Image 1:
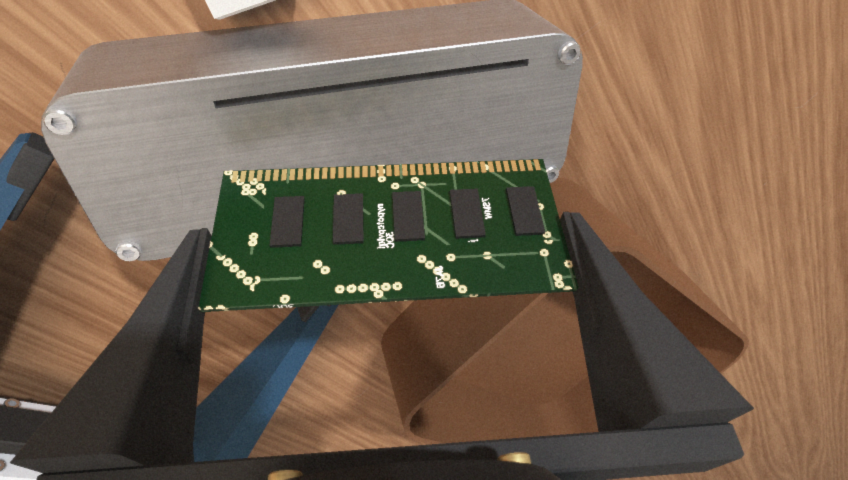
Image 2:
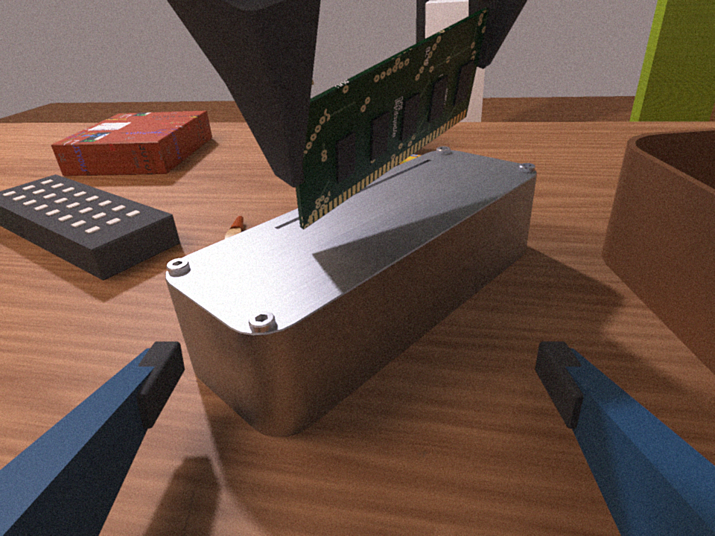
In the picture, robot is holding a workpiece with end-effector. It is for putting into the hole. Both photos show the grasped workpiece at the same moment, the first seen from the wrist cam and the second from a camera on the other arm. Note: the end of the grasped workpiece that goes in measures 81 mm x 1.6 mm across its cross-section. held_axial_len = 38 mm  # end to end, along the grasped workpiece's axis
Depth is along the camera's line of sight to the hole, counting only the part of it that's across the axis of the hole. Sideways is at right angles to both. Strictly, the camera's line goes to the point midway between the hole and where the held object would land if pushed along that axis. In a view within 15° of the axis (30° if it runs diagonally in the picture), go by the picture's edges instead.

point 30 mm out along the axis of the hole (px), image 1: x=410, y=138
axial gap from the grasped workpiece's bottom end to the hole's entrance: 13 mm
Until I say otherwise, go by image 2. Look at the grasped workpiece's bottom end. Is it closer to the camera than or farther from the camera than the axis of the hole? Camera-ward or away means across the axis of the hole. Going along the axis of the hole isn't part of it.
closer
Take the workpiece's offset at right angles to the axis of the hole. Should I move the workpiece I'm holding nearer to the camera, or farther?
I should move it farther.
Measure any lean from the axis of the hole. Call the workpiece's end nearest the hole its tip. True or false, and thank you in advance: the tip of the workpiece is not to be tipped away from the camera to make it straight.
True
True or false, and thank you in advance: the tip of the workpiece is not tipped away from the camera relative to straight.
False
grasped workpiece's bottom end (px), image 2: x=393, y=165
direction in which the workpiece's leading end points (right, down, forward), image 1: [-0.08, -0.83, 0.55]
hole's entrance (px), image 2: x=363, y=189
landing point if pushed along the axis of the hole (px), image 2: x=393, y=202
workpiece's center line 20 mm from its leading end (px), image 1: x=389, y=230
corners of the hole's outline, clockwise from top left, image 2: x=277, y=225, x=425, y=160, x=429, y=161, x=281, y=227
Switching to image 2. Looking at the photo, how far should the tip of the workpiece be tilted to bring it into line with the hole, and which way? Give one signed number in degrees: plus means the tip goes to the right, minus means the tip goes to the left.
4°
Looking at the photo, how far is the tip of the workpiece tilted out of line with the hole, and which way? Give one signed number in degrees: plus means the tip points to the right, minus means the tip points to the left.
-4°
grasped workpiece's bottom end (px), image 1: x=386, y=166
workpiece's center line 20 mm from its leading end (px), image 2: x=397, y=112
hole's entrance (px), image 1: x=380, y=82
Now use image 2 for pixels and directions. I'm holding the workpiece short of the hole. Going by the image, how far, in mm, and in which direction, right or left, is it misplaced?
11 mm, right
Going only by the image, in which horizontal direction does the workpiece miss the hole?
Rightward
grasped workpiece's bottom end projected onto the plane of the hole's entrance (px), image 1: x=376, y=142
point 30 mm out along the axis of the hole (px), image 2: x=359, y=105
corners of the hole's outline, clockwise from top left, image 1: x=219, y=100, x=523, y=59, x=522, y=66, x=222, y=107
